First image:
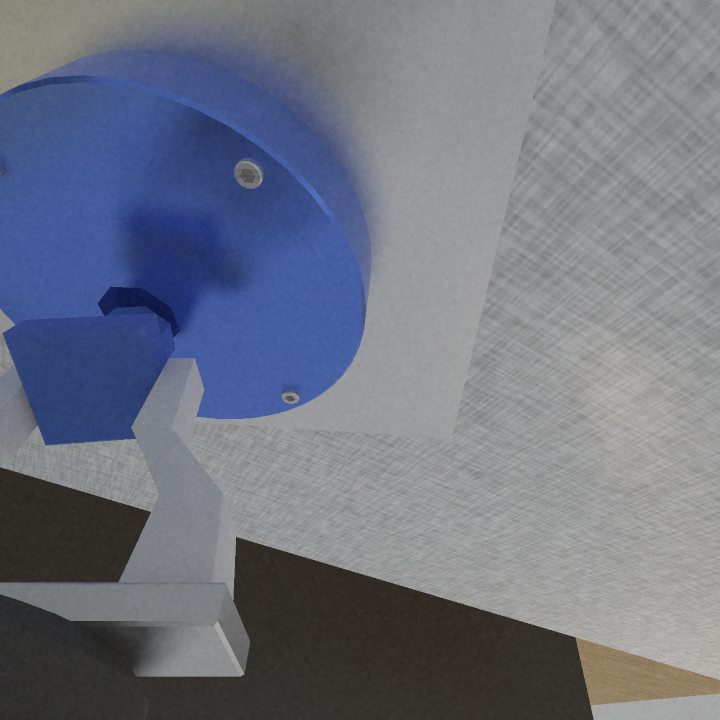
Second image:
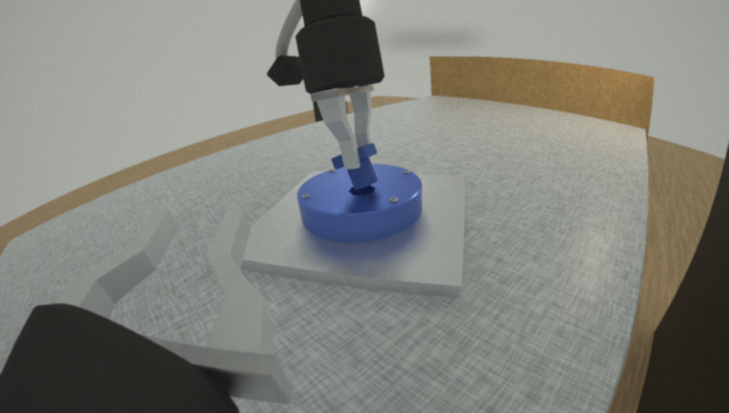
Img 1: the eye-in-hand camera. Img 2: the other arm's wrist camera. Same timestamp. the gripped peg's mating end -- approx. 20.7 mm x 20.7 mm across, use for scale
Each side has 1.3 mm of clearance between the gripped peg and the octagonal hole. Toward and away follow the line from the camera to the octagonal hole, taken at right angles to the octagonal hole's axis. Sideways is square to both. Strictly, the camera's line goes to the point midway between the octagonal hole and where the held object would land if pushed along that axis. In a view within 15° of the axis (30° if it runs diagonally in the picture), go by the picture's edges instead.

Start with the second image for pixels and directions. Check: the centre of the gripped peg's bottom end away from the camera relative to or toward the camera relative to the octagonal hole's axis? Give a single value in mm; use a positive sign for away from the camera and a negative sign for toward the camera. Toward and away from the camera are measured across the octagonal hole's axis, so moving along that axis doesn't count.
-1.3
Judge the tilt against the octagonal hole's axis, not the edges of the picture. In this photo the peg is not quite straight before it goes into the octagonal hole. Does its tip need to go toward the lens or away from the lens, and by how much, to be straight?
Away from the lens, 17°
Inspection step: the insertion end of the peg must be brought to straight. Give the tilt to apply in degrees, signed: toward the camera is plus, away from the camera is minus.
-17°
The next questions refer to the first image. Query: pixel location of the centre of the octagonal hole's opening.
(139, 317)
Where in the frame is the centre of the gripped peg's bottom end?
(138, 338)
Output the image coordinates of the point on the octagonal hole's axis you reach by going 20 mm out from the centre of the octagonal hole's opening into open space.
(108, 363)
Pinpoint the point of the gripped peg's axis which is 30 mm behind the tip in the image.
(97, 383)
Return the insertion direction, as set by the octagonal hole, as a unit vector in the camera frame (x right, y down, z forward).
[0.08, -0.70, 0.71]
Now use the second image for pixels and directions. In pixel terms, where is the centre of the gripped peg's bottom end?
(366, 185)
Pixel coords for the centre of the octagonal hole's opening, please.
(361, 189)
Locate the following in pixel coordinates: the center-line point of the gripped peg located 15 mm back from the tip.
(360, 169)
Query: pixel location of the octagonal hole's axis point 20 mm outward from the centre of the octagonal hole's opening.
(359, 169)
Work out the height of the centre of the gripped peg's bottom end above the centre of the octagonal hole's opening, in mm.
4.7 mm
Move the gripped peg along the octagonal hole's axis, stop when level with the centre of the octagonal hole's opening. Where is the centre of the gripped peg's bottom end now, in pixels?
(366, 190)
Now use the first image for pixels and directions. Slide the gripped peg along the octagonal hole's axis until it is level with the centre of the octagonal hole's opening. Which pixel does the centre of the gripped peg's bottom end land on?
(145, 328)
